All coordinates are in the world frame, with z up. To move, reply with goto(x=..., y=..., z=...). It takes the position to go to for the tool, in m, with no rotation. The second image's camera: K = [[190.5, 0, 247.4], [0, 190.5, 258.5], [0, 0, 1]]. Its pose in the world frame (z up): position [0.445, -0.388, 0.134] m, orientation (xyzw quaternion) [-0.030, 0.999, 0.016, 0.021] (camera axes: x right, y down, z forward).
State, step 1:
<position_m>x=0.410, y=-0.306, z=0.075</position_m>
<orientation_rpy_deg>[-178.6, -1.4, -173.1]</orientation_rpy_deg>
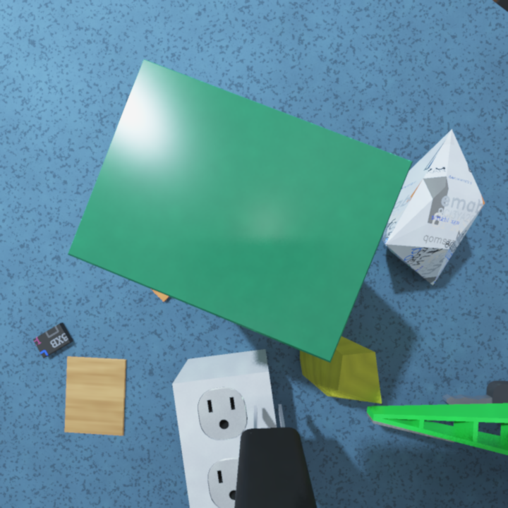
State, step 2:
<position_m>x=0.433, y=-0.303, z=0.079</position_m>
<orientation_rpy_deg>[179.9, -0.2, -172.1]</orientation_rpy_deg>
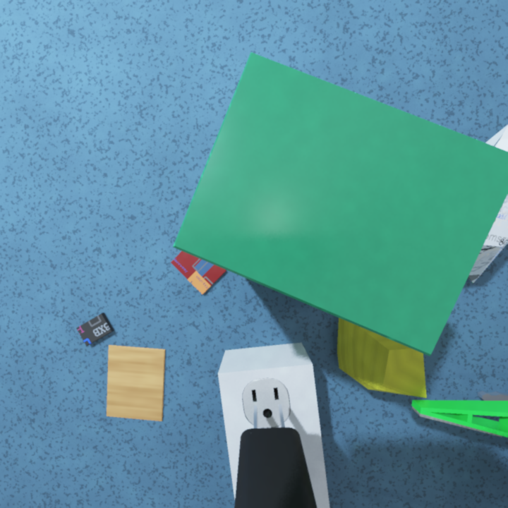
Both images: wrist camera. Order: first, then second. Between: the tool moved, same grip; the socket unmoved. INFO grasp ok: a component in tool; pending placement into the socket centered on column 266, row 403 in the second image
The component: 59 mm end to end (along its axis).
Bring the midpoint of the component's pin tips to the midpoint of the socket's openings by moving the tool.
goto(x=0.434, y=-0.303, z=0.069)
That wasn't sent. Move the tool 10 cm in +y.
goto(x=0.433, y=-0.203, z=0.079)
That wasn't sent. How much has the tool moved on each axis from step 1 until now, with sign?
x=0.023, y=0.003, z=0.004
